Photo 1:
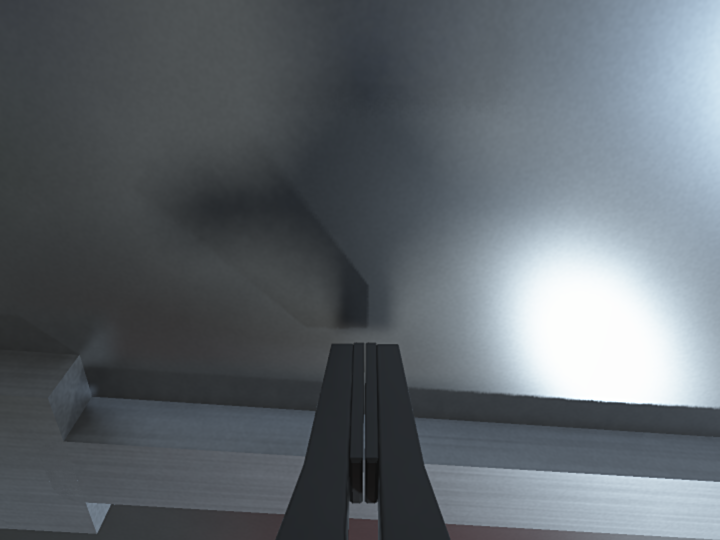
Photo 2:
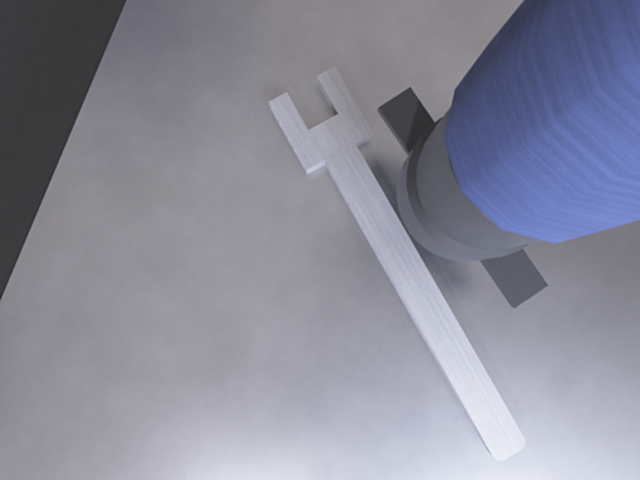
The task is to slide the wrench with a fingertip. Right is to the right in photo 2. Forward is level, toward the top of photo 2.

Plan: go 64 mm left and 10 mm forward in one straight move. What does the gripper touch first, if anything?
The wrench
